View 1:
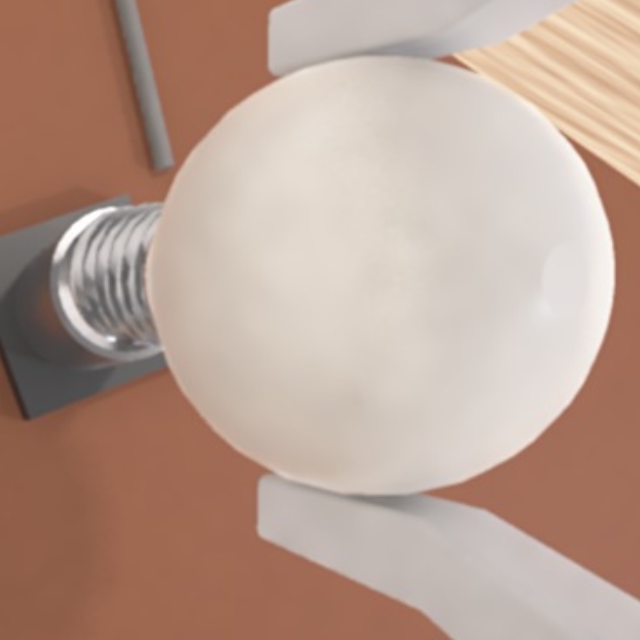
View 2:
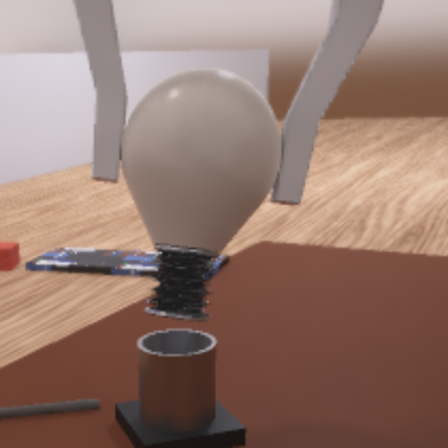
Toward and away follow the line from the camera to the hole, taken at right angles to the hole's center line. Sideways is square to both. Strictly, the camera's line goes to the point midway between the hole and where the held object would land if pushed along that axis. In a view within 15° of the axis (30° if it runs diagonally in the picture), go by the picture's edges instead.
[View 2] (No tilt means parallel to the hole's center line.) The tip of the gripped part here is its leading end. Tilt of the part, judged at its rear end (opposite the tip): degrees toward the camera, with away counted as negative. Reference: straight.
-14°
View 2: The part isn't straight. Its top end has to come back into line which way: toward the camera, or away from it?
toward
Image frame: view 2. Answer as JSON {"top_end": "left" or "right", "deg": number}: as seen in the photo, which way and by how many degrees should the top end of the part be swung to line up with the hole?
{"top_end": "left", "deg": 9}
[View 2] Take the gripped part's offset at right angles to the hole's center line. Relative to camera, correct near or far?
Far
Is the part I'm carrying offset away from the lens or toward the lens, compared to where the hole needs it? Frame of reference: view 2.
It's offset toward the lens.
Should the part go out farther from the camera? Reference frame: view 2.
Yes
